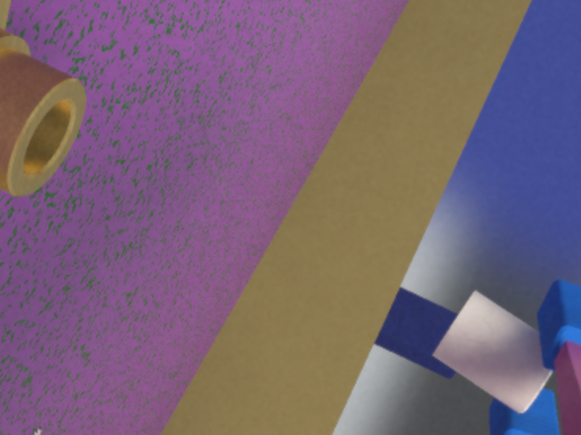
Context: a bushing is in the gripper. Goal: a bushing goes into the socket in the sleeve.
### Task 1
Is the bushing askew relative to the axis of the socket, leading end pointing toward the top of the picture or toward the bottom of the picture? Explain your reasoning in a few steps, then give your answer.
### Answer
Leading end at (453, 322)
10 mm back along its center line: (504, 356)
If it were straight, that would be at (508, 348)
The difference has a component of 8.8 px toward the bottom of the picture
At about 6.12 px/mm, that's 8.8 / 6.12 = 1.4 mm
Its tail end leans asin(1.4 / 10) = 8° that way, so its leading end points toward the top of the picture
=> up

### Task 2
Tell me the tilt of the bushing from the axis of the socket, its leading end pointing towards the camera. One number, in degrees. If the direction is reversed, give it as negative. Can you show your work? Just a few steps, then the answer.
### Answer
If it were straight, the bushing would be seen about 96° from end-on
It's seen about 89° from end-on
Its tail end leans 96 - 89 = 7° nearer to the camera, so its leading end points further from the camera
=> -7

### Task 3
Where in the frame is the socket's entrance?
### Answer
(50, 138)

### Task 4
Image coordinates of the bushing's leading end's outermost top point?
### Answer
(475, 290)

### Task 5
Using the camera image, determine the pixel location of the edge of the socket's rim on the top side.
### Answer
(70, 102)

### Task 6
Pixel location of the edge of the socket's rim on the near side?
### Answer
(35, 132)

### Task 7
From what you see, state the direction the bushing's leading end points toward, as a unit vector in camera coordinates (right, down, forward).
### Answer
[-0.84, -0.55, 0.06]

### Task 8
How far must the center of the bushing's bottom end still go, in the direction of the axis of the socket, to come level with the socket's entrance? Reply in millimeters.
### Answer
71.1 mm

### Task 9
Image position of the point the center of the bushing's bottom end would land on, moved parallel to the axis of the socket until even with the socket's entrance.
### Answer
(52, 132)

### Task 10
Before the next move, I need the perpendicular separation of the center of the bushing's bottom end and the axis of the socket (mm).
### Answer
1.1

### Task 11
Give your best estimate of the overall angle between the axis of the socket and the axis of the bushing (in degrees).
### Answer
10
